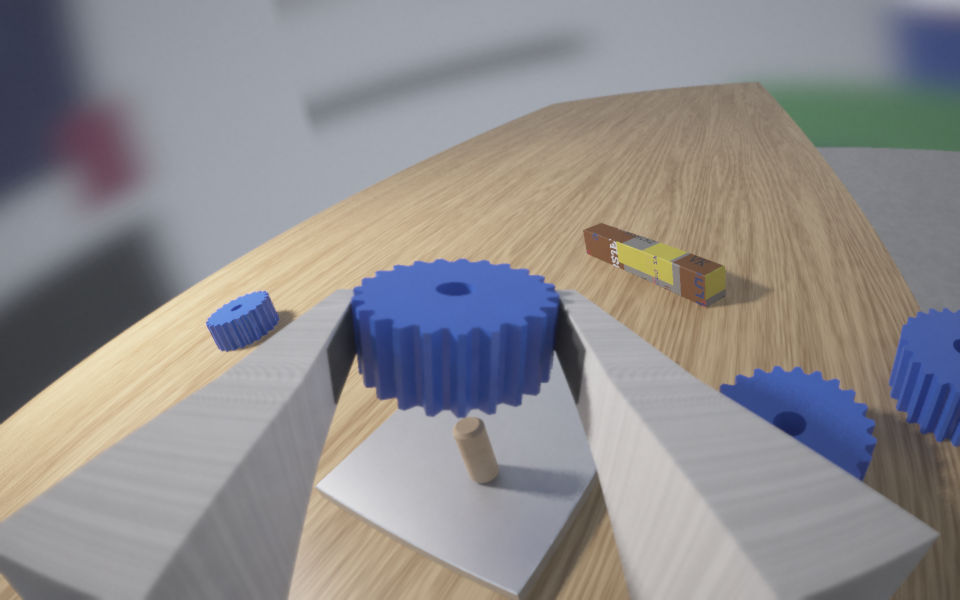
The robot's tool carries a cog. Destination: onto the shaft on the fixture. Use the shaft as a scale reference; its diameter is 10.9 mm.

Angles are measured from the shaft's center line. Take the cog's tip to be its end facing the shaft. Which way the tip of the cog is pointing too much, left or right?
It points too much to the left.
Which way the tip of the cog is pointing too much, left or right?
It points too much to the left.
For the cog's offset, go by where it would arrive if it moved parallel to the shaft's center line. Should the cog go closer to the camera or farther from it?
Closer
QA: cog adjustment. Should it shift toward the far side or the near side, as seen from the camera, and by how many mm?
Near side, 2.0 mm
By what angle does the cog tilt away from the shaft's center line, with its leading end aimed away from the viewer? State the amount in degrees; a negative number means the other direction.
-1
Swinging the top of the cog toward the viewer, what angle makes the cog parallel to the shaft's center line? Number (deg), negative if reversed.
1
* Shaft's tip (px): (467, 424)
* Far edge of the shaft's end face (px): (464, 417)
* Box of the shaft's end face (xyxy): [455, 416, 479, 433]
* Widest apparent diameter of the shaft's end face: 25 px
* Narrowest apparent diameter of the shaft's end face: 15 px
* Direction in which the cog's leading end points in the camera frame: [-0.02, 0.93, 0.37]
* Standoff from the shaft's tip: 23.6 mm
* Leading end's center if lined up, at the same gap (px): (446, 367)
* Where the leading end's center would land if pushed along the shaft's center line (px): (474, 418)
